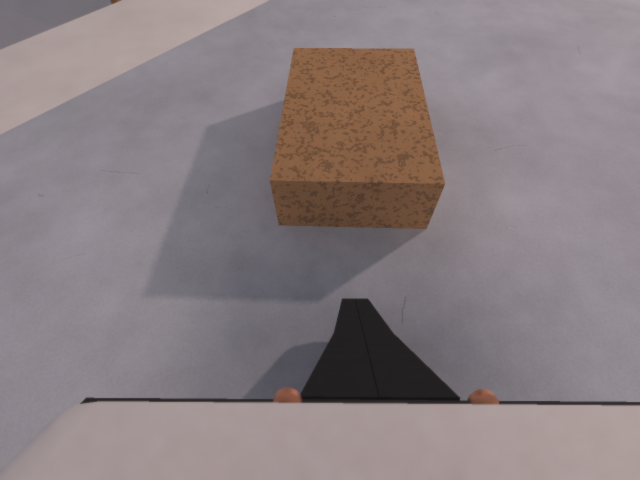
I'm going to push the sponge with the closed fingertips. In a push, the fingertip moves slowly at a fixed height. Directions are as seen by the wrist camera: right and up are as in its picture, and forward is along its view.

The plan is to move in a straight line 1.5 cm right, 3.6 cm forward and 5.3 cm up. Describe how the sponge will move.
It slides, and turns counterclockwise by about 5° (seen from above).
